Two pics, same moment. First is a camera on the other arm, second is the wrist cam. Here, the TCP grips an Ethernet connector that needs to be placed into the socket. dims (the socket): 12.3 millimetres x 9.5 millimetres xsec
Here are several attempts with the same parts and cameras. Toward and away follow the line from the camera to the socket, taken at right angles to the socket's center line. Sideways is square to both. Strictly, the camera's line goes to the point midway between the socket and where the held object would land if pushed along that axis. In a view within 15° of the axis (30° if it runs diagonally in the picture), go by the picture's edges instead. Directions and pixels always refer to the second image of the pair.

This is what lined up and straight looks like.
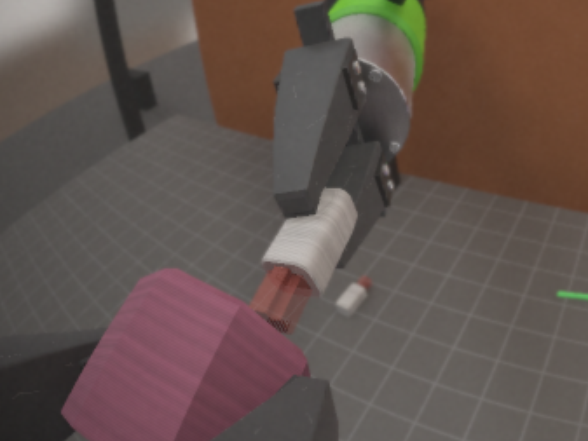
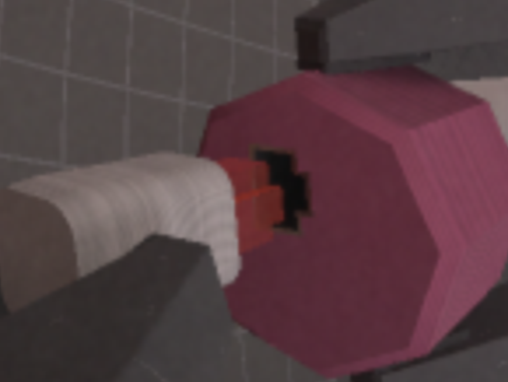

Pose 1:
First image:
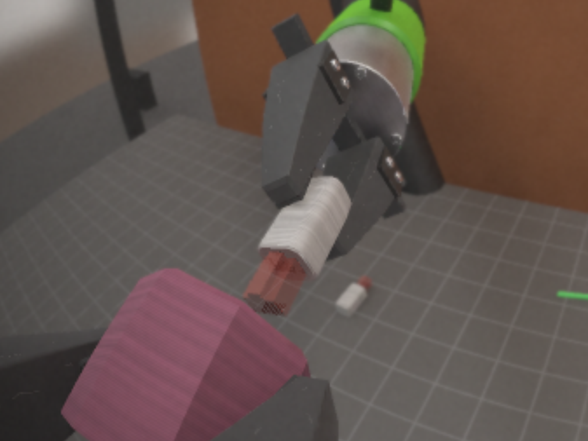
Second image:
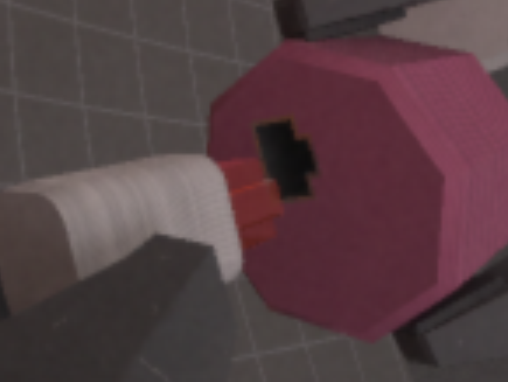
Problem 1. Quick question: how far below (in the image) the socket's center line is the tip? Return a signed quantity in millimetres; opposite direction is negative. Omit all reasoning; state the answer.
4.0
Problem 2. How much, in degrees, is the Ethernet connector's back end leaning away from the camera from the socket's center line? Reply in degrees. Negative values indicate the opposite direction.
0
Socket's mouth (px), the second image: (282, 160)
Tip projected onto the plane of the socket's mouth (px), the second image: (289, 184)

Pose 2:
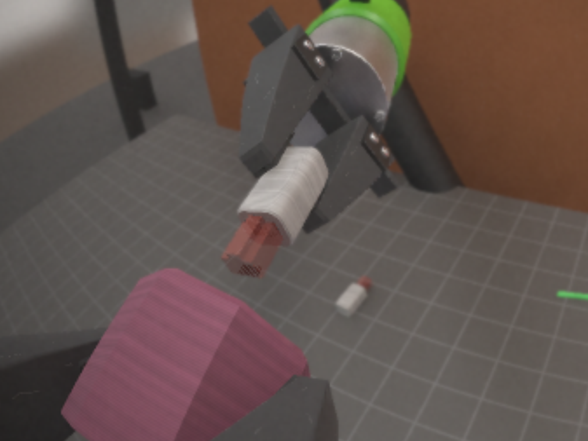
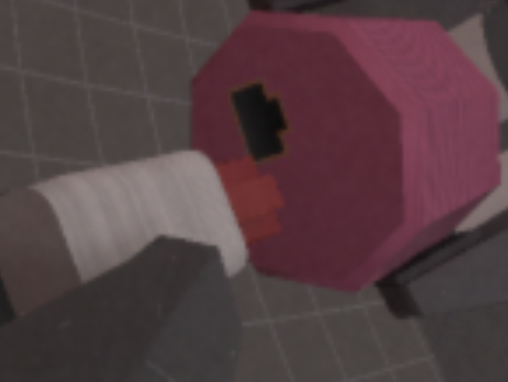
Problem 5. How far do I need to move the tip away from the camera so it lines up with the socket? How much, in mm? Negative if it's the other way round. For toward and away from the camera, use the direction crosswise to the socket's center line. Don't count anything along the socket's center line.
7.7
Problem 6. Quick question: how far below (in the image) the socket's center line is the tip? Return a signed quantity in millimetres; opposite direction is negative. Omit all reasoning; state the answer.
11.4
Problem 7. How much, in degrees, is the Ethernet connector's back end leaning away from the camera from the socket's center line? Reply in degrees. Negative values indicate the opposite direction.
-1
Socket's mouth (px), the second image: (256, 122)
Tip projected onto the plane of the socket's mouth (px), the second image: (311, 180)

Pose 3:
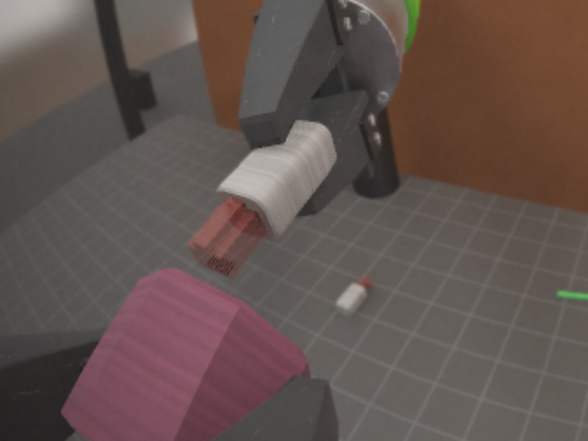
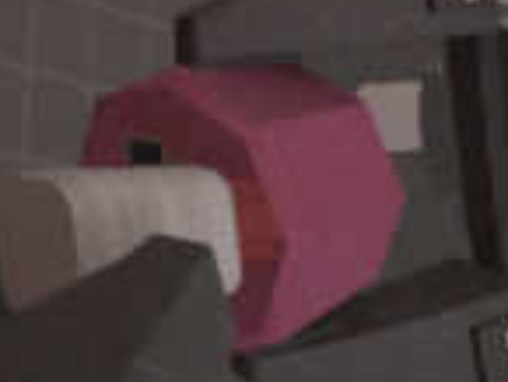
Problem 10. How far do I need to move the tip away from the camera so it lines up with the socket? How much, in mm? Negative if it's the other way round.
22.2
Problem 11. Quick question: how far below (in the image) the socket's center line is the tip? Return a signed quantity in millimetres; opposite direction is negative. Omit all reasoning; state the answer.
10.9
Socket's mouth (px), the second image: (147, 177)
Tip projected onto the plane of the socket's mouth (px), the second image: (270, 212)
